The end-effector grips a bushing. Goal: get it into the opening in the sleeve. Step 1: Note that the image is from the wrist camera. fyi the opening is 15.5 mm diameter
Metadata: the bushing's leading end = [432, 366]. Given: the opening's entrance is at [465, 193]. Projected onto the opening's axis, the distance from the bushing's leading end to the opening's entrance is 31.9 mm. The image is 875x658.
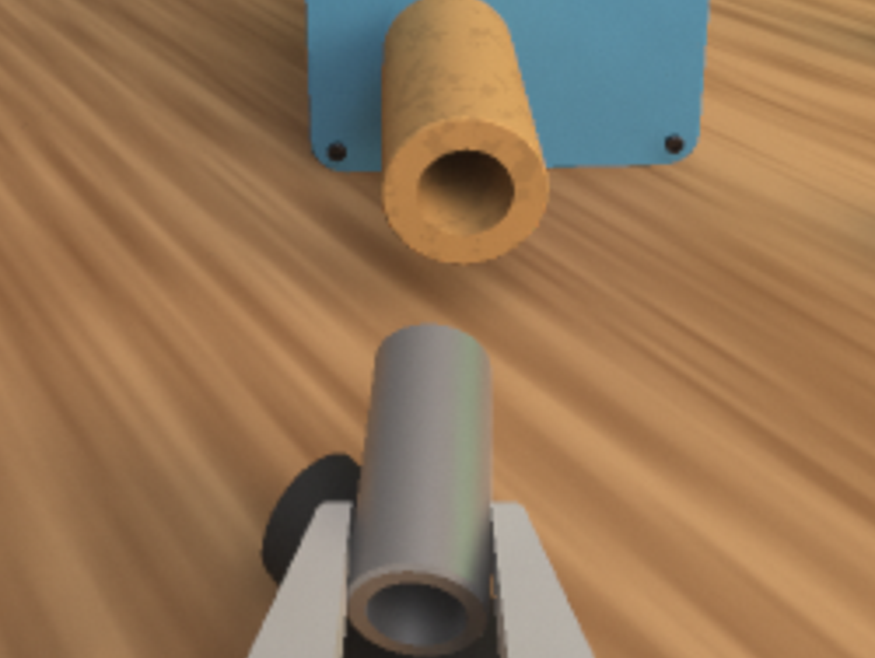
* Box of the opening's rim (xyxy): [416, 149, 513, 235]
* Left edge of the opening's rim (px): [416, 197]
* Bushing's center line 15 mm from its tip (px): [424, 489]
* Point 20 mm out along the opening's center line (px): [476, 283]
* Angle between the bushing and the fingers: 23 degrees
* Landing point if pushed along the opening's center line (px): [423, 205]
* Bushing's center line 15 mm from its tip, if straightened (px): [438, 474]
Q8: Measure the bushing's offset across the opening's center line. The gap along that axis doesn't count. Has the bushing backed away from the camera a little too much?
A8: Yes
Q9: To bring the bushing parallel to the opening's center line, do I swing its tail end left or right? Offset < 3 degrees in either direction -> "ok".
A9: Right
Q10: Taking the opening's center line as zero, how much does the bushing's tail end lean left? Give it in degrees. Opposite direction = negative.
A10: 6
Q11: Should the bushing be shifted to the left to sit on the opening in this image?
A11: No
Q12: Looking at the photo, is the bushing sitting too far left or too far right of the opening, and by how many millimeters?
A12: Too far left, 6.6 mm
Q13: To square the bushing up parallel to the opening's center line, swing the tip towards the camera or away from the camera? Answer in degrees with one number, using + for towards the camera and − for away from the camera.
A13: -8
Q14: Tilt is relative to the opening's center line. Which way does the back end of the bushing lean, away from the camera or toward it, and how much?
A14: Away from the camera, 8 degrees.
